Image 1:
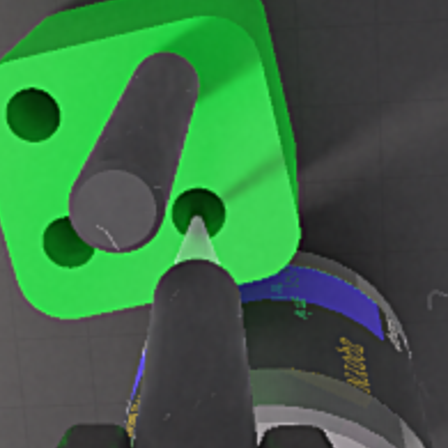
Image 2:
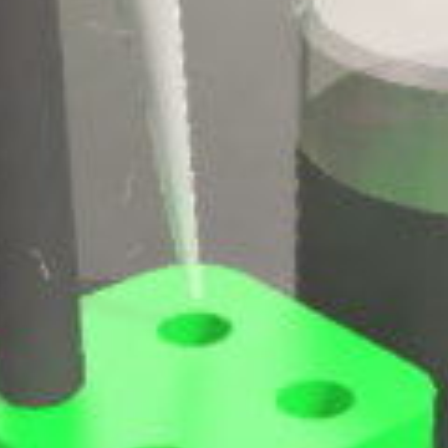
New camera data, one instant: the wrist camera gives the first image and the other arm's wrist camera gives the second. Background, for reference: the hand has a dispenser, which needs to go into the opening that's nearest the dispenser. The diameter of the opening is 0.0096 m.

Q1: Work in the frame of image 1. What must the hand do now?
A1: Tilt the dispenser's rear end 2° left and 6° away from the camera, pivoting on its tip. Then guide it straight in.

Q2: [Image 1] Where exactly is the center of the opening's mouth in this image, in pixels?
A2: (198,214)

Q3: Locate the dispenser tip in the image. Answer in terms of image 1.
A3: (197,221)

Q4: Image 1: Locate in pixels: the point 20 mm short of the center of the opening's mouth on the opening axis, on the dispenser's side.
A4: (191,250)

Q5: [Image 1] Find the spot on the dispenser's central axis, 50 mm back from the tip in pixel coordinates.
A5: (196,293)

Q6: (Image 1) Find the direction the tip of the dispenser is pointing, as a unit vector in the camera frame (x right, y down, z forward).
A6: [0.01, -0.19, 0.98]

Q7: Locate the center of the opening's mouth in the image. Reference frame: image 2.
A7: (194,329)

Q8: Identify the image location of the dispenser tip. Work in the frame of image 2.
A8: (193,295)

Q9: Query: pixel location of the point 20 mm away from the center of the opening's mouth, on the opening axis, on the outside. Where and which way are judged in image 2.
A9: (189,172)

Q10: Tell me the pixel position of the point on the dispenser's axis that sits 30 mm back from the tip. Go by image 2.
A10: (155,50)

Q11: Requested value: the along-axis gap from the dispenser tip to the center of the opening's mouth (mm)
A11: 4.5 mm

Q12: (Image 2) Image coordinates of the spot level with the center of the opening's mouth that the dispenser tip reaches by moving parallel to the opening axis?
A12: (194,329)

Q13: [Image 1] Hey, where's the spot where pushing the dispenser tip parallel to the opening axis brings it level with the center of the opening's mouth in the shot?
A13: (198,214)
